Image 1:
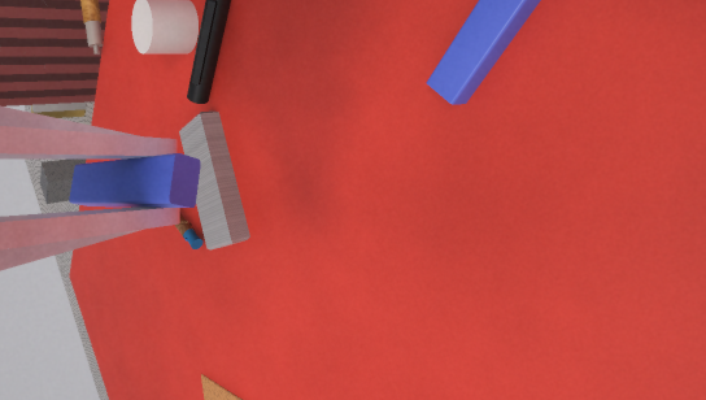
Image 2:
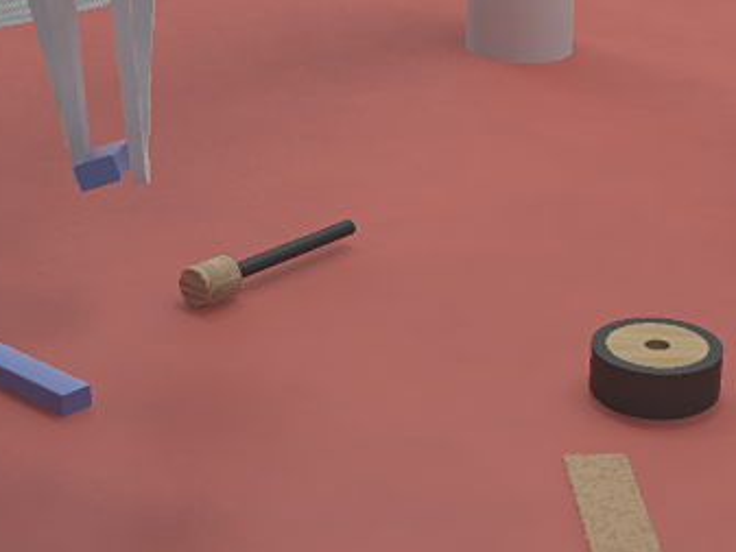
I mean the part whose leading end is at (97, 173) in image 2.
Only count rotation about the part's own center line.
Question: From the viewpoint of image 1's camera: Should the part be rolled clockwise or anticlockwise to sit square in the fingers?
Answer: Anticlockwise
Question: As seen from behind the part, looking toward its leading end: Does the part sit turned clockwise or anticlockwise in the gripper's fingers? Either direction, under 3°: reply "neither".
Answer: Clockwise
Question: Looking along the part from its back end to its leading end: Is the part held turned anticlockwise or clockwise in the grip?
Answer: Clockwise
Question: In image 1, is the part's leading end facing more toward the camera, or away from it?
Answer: Away
